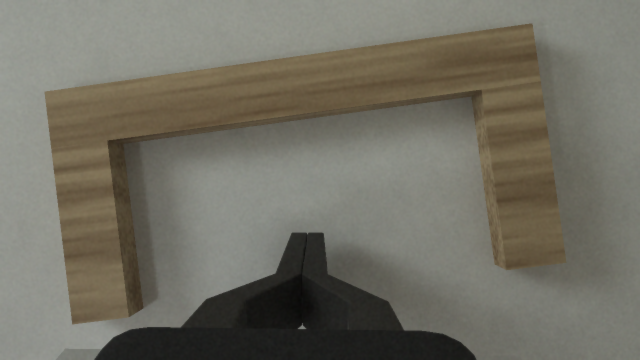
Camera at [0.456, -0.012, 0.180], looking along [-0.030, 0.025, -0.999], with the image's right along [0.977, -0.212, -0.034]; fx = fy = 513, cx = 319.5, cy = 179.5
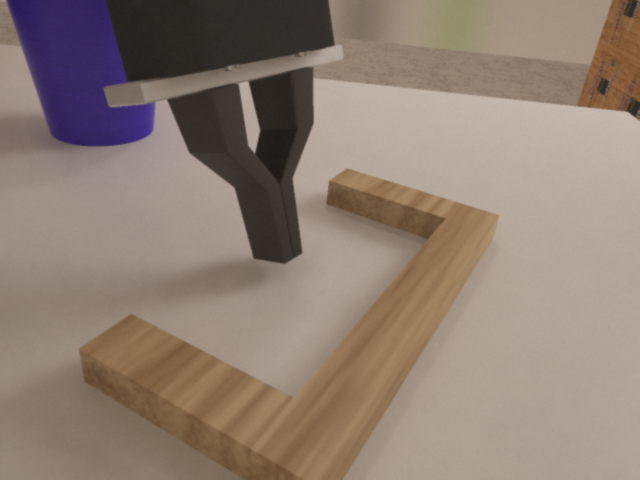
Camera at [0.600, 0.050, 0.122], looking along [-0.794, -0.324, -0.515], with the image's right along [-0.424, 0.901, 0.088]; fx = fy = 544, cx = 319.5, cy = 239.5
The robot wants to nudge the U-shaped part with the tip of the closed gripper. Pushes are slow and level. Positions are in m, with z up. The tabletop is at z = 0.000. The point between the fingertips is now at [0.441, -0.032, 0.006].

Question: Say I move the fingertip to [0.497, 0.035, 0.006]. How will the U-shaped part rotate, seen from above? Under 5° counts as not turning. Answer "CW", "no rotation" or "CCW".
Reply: CCW

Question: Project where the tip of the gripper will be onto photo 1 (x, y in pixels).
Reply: [425, 26]
